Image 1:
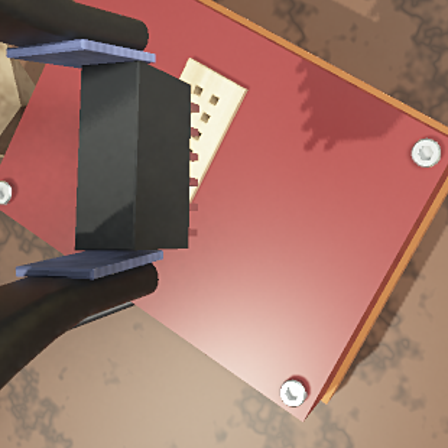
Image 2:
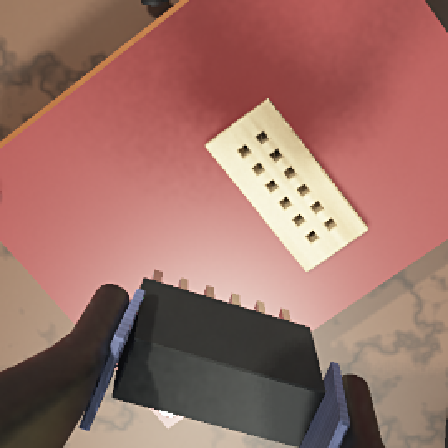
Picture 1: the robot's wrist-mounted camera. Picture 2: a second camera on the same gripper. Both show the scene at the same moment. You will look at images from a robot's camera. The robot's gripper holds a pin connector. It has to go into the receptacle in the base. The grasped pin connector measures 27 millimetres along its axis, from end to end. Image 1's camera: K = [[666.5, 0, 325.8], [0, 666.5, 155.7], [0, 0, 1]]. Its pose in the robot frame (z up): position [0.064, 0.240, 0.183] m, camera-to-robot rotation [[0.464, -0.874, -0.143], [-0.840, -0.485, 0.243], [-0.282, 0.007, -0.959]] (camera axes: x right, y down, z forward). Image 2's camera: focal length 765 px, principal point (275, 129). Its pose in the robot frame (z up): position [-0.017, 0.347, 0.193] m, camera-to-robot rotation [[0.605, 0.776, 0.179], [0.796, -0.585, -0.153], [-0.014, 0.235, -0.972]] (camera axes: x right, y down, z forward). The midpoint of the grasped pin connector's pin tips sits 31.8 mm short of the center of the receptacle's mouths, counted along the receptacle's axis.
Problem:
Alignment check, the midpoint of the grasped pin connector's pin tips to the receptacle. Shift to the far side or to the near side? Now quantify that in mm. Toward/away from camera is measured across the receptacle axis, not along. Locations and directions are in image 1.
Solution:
Far side, 17.1 mm

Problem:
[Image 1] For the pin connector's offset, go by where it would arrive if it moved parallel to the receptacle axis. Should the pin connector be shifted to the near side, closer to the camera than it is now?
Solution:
No

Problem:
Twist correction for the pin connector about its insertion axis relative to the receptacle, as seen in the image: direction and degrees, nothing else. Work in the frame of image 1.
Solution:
clockwise 31.4°

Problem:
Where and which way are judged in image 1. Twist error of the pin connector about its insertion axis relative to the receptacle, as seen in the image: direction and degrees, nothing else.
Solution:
counterclockwise 31.4°

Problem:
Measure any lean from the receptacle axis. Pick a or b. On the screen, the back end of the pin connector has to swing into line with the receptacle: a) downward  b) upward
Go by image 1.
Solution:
a

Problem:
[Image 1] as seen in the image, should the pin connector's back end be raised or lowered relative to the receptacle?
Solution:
it should be lowered.
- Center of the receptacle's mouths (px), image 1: (183, 139)
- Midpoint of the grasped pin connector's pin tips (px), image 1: (183, 170)
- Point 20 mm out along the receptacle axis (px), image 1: (141, 137)
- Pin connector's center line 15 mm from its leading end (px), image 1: (145, 162)
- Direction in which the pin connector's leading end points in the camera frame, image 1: [0.26, 0.12, 0.96]
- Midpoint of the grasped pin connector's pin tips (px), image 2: (217, 304)
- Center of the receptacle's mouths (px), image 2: (287, 188)
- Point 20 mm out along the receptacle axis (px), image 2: (288, 219)
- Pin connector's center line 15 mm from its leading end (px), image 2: (218, 350)
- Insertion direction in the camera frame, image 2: [0.01, -0.23, 0.97]
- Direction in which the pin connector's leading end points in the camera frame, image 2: [-0.09, -0.30, 0.95]
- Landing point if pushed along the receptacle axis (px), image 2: (229, 241)
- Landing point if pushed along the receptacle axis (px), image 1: (245, 167)

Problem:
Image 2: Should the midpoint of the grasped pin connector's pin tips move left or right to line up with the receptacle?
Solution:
Right

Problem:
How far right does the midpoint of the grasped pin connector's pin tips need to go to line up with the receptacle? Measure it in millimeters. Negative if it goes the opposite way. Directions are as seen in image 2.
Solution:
+12.1

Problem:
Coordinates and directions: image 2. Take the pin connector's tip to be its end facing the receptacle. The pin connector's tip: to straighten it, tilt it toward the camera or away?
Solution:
Away, by 3.3°.

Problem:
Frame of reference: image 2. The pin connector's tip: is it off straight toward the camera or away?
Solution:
Toward, by 3.3°.
